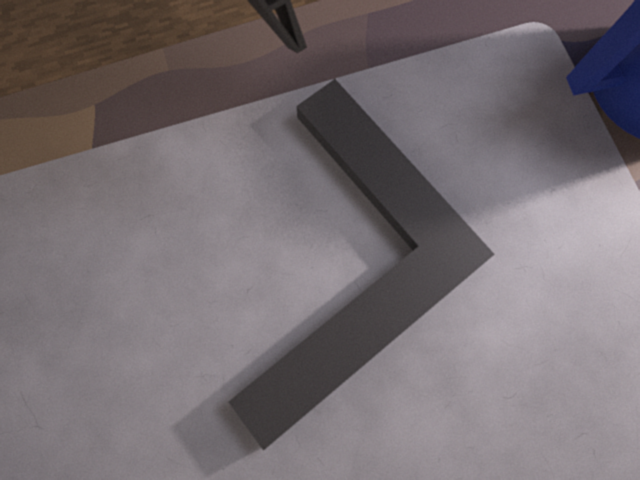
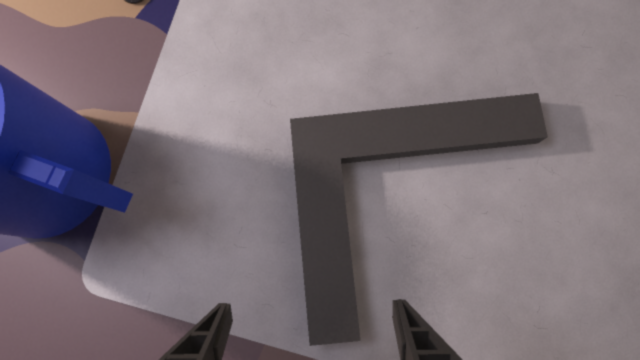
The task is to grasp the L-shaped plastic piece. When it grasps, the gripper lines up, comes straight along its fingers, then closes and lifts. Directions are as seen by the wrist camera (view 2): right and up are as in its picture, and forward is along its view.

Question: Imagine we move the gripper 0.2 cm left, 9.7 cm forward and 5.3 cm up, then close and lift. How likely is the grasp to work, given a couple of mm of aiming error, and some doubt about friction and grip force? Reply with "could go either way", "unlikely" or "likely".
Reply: could go either way

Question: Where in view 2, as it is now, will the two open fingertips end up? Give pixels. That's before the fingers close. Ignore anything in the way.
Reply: (259, 176) and (362, 172)
